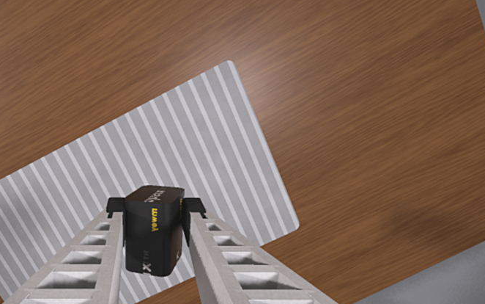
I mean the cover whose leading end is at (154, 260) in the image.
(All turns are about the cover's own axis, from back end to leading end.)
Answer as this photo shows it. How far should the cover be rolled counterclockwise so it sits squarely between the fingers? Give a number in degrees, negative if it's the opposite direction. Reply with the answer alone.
19.5
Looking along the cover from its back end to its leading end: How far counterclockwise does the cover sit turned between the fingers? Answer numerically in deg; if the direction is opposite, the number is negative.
-19.5
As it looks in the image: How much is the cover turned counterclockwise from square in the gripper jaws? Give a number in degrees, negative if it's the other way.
-19.5
